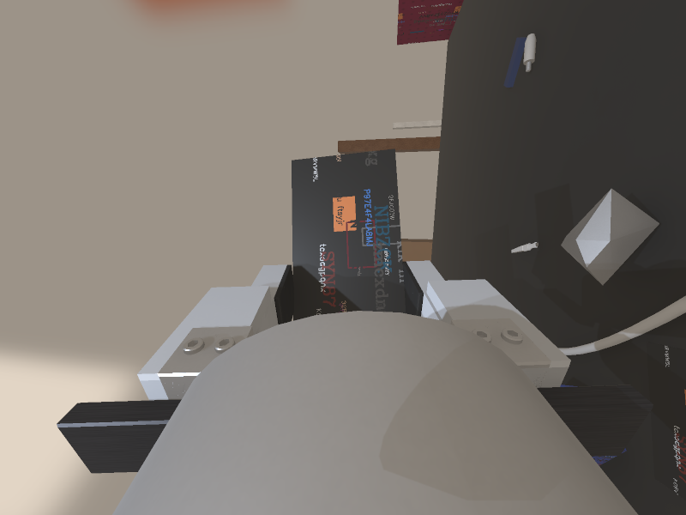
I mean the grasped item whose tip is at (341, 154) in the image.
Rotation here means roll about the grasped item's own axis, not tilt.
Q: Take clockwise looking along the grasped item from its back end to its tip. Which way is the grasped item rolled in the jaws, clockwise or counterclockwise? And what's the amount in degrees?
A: 8° counterclockwise

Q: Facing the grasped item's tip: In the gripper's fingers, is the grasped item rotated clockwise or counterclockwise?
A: Clockwise

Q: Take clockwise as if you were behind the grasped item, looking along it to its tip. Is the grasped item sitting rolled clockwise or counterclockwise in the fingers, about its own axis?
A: Counterclockwise

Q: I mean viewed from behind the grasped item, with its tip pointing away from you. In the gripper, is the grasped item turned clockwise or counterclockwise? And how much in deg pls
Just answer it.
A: 8° counterclockwise
